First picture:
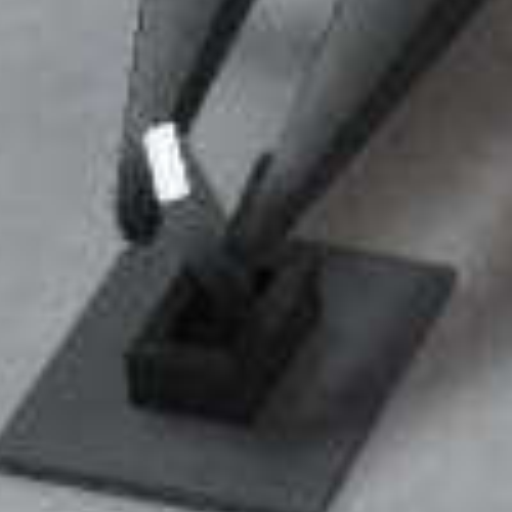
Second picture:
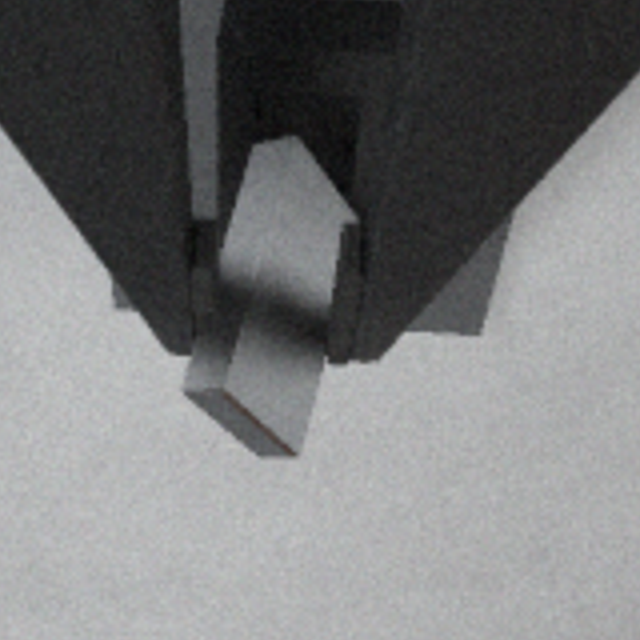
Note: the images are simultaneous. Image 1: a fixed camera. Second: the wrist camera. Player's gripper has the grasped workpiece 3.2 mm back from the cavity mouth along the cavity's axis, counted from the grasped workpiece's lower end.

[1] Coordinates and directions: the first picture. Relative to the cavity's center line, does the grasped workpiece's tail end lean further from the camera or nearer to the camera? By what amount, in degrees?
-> nearer, 13°
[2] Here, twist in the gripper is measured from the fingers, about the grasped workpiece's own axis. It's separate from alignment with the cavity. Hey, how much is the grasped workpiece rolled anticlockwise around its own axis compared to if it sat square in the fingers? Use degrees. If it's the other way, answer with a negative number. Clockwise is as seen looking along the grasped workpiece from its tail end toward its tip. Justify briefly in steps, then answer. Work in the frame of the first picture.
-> Across its tip, its midline runs from (219, 284) to (245, 274)
Square in the fingers, that would run from (219, 277) to (245, 280)
So it's rolled about 32° anticlockwise
So: 32
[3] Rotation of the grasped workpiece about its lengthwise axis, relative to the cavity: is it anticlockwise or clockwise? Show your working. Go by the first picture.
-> Across its tip, its midline runs from (219, 284) to (245, 274)
Matched to the cavity, that would run from (219, 278) to (245, 280)
So it's rolled about 30° anticlockwise
So: anticlockwise
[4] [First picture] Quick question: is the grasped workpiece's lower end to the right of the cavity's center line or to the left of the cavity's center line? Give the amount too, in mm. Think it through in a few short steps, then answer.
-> Tip at (232, 279), cavity at (222, 304)
Gap along the axis ≈ 3.2 mm
Pushed straight in, it lands at (234, 296)
Its miss has a component of 12.2 px to the right
Scale that way ≈ 6.99 px/mm
Offset = 12.2 / 6.99 = 1.7 mm
So: right, 1.7 mm
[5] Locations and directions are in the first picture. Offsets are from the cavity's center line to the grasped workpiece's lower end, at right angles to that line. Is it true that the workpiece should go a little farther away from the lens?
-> No
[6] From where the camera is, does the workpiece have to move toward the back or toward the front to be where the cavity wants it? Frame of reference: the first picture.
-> front
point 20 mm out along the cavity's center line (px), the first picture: (212, 192)
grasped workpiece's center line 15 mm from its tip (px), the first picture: (197, 217)
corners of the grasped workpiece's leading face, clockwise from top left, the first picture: (210, 249), (237, 239), (254, 309), (227, 319)
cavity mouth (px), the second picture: (302, 180)
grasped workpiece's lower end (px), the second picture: (311, 182)
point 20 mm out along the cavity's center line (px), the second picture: (287, 310)
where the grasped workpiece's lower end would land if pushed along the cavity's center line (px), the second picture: (313, 163)
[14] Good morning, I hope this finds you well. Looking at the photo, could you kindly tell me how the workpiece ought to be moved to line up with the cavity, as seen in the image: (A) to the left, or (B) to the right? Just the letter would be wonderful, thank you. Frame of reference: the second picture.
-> A
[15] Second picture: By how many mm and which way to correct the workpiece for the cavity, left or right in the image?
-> 0.9 mm left
